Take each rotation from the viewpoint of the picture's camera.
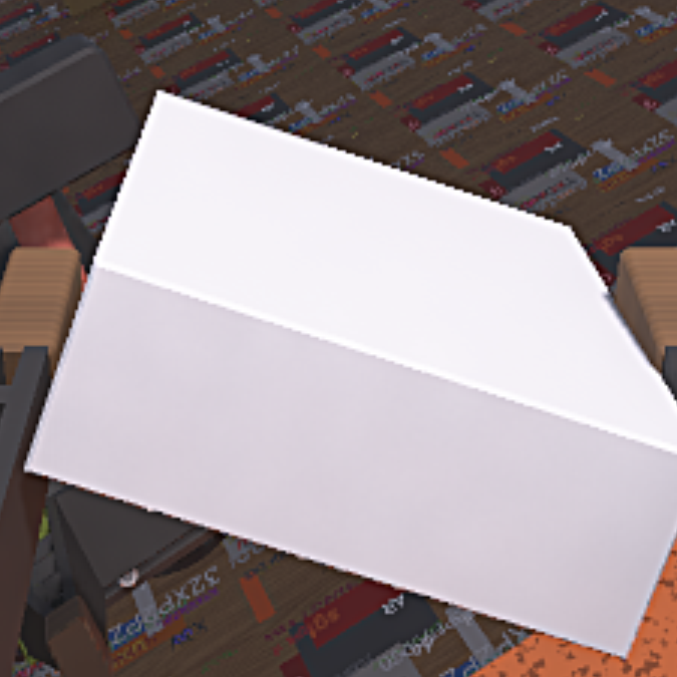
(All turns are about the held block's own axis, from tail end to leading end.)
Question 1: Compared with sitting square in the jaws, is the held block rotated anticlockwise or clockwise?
Clockwise
